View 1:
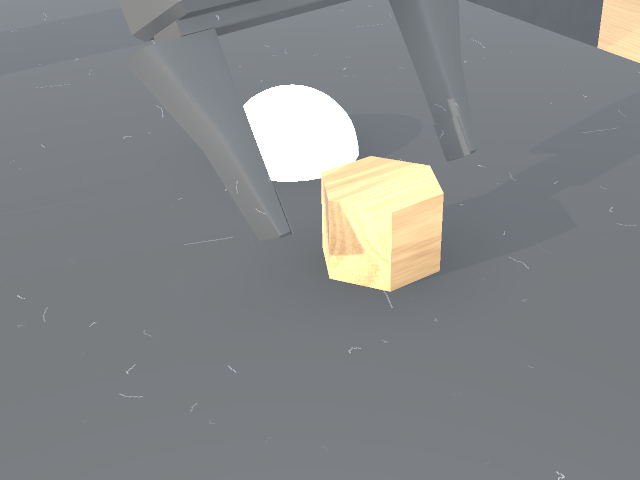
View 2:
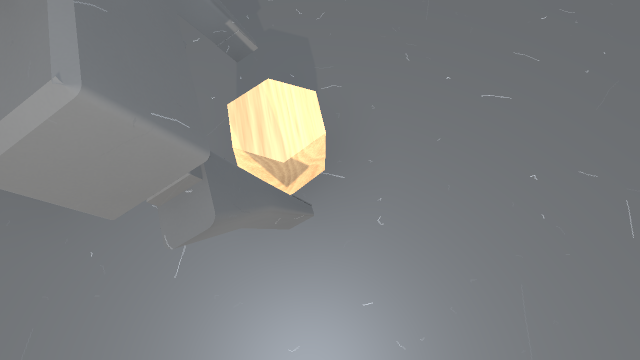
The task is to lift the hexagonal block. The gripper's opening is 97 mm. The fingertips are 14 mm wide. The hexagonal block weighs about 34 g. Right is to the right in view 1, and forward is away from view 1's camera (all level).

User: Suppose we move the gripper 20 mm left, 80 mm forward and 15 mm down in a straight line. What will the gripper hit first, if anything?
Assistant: Nothing
